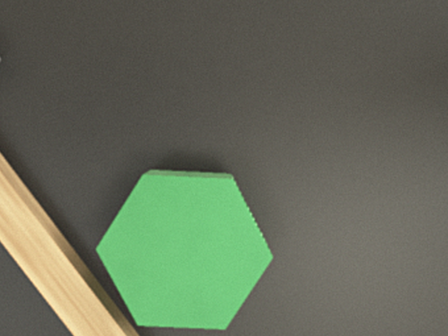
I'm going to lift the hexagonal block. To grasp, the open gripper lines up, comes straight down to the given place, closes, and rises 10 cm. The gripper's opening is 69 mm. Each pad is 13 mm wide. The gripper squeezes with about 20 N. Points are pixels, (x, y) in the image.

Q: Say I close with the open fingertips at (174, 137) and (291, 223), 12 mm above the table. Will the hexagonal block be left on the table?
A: Yes
